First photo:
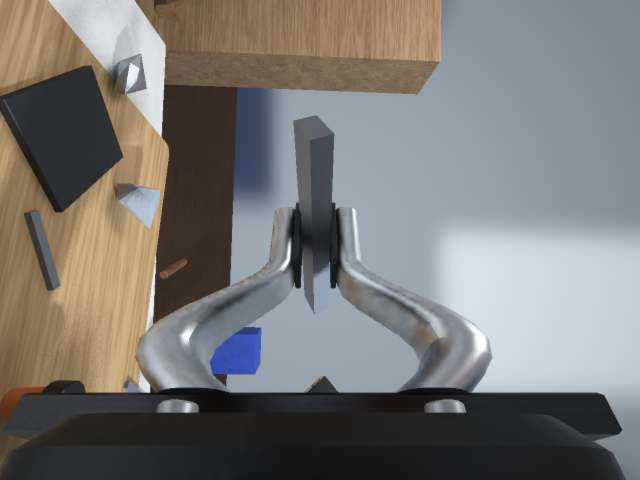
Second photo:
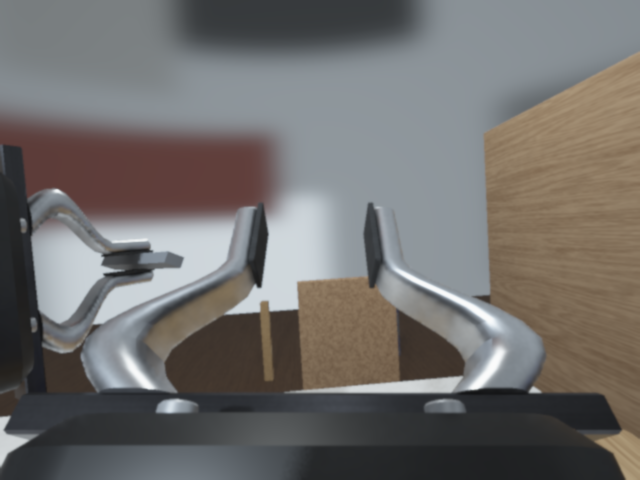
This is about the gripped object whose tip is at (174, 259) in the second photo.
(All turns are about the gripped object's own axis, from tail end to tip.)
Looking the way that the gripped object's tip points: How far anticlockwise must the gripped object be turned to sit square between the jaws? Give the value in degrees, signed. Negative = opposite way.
-25
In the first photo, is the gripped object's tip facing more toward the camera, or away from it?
away
